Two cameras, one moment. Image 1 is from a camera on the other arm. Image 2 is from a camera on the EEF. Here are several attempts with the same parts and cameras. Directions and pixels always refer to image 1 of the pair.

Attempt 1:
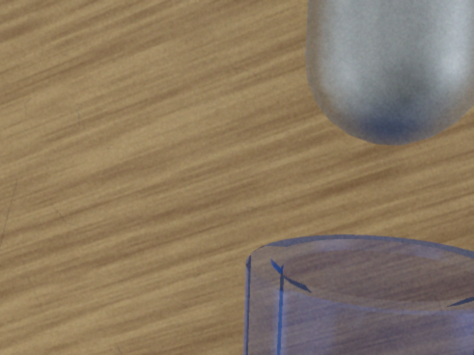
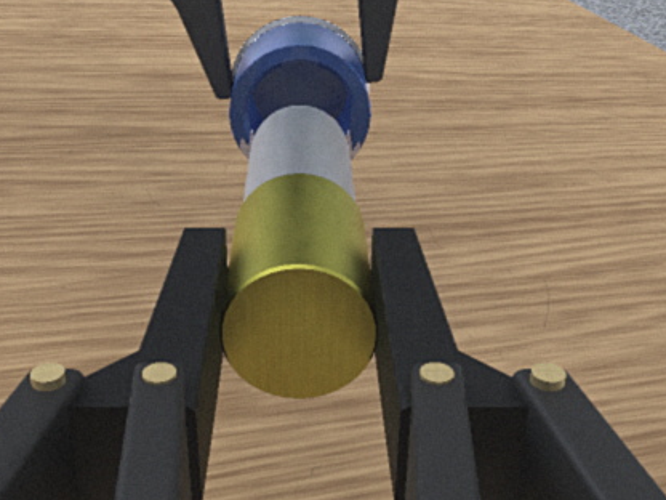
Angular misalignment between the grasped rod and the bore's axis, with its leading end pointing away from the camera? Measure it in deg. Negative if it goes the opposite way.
0
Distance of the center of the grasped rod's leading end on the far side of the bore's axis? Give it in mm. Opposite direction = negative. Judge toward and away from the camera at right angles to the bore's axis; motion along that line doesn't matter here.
0.0
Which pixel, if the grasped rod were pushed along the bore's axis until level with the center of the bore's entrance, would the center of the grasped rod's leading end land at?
(379,265)
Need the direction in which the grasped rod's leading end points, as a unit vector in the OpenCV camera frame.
[0.00, 0.97, 0.23]

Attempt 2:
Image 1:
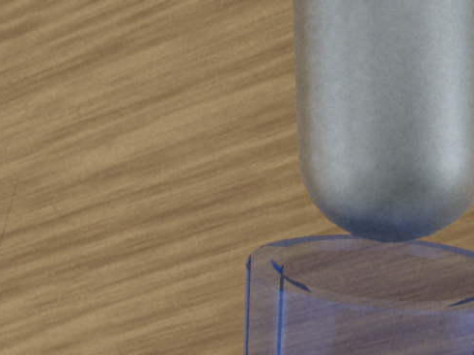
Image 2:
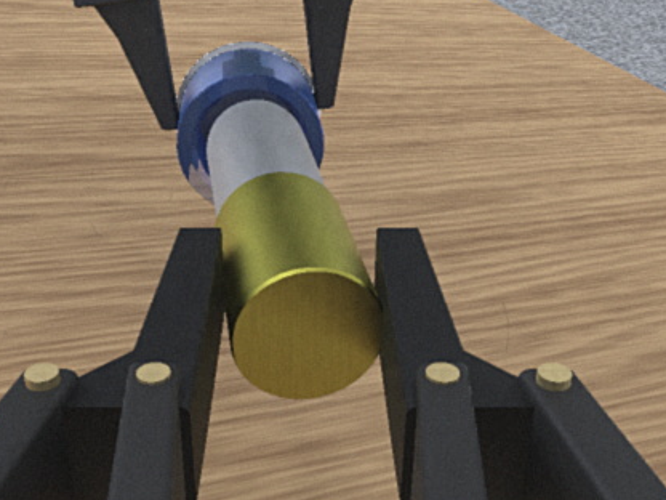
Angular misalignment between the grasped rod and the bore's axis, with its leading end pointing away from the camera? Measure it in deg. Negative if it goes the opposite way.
-1
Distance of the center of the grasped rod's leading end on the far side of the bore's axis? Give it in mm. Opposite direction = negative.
-6.0
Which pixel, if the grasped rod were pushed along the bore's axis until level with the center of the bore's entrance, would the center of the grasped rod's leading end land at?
(388,277)
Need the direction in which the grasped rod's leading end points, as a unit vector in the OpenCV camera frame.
[0.07, 0.98, 0.19]

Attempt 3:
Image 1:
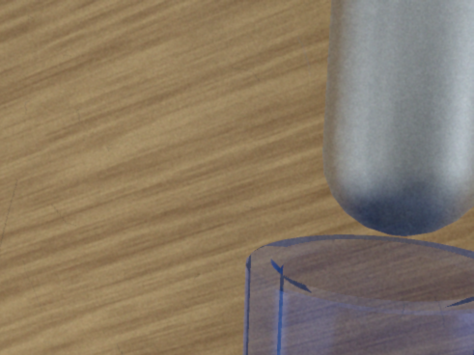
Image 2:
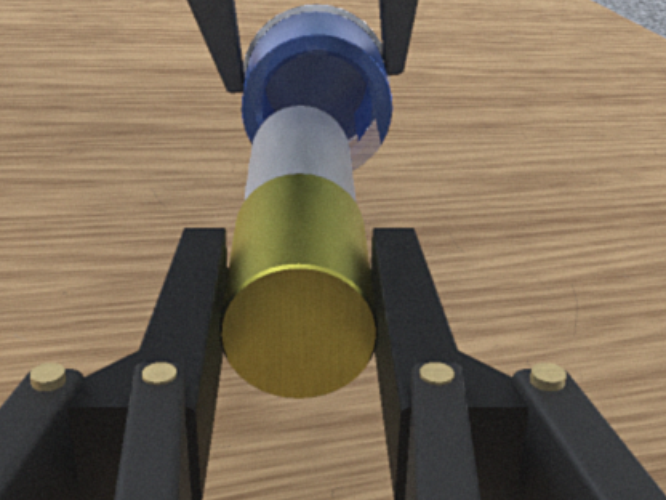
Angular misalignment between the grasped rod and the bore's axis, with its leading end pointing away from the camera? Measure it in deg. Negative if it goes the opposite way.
0
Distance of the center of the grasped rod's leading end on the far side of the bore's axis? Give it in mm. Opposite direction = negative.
7.6
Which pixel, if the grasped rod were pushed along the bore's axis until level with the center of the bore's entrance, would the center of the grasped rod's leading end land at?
(396,254)
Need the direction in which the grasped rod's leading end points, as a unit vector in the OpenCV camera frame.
[0.00, 0.97, 0.23]
